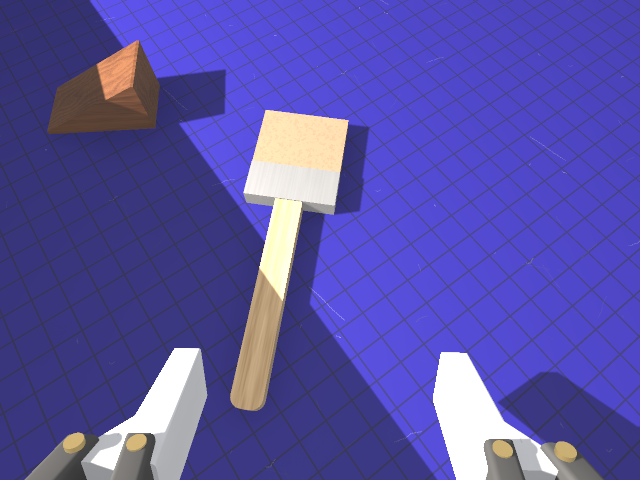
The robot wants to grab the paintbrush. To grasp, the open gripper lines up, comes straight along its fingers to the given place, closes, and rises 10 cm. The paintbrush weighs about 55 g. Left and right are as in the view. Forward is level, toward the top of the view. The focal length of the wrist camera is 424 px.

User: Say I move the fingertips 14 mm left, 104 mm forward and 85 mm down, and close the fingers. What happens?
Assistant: The fingers miss it, and close on air.

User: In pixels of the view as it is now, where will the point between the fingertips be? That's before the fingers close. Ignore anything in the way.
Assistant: (296, 214)

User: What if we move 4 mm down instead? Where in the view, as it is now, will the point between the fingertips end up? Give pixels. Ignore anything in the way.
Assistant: (320, 377)

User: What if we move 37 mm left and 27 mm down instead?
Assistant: (225, 383)

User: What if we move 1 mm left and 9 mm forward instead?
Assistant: (317, 346)

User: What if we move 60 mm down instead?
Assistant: (319, 390)
